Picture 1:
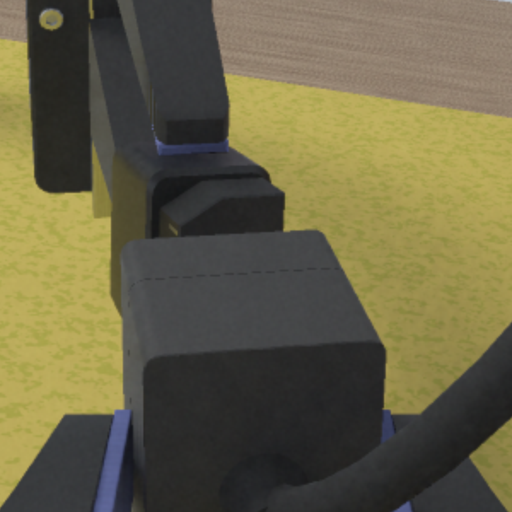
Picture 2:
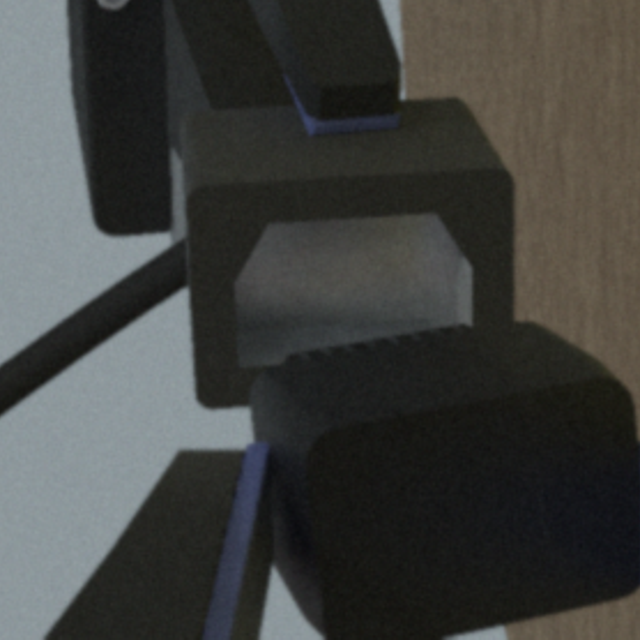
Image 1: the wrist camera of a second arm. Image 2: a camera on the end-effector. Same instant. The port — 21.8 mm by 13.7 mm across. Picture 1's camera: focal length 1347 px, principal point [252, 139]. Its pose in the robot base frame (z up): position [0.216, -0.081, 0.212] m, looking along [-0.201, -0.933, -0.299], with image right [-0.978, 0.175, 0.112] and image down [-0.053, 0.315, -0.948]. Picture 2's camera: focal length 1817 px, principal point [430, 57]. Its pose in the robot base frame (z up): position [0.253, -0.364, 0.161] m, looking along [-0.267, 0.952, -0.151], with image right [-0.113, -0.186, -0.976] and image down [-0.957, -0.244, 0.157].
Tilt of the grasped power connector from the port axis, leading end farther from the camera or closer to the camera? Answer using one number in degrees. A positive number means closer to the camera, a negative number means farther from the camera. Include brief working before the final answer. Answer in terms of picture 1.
Leading end at [230, 282]
20 mm back along its center line: [180, 236]
If it were straight, that would be at [207, 216]
The difference has a component of 9.3 px farther from the camera
At about 6.72 px/mm, that's 9.3 / 6.72 = 1.4 mm
Its tail end leans asin(1.4 / 20) = 4° that way, so its leading end points closer to the camera
Final answer: +4

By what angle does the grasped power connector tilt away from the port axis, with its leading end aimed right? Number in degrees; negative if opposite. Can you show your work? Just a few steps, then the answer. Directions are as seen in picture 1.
Leading end at [230, 282]
20 mm back along its center line: [180, 236]
If it were straight, that would be at [207, 216]
The difference has a component of 31.6 px left
At about 7.43 px/mm, that's 31.6 / 7.43 = 4.3 mm
Its tail end leans asin(4.3 / 20) = 12° that way, so its leading end points right
Final answer: +12

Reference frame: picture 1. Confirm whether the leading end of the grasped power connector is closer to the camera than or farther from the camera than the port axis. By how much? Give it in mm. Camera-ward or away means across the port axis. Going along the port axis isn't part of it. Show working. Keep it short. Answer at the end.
Picture 1: leading end at [230, 282], port at [224, 361]
Picture 2: leading end at [385, 418], port at [354, 289]
Let g be the gap along the axis, d the offset away from picture 1's camera, and s the offset to the right in picture 1
s ≈ 3.5 mm
In picture 1 it looks 8.8 mm out along the axis: 0.52 g - 0.86 d + 0.02 s = 8.8
In picture 2 it looks 10.8 mm out along the axis: 0.38 g + 0.48 d + 0.79 s = 10.8
Solving: g = 19.3 mm, d = 1.5 mm
Final answer: Farther, 1.5 mm

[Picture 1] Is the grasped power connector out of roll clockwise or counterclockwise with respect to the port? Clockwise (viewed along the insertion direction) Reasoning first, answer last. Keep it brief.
Across its leading end, its midline runs from [227, 366] to [233, 196]
Matched to the port, that would run from [232, 365] to [228, 196]
So it's rolled about 3° counterclockwise
Final answer: Counterclockwise
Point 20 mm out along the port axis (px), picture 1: [199, 278]
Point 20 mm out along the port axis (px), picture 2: [382, 380]
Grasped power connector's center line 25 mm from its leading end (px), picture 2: [475, 508]
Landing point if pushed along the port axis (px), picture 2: [358, 327]
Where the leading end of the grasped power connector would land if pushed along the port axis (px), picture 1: [258, 361]

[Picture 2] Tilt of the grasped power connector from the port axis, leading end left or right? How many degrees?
Left, 10°

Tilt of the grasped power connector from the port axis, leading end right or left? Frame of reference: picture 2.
Left
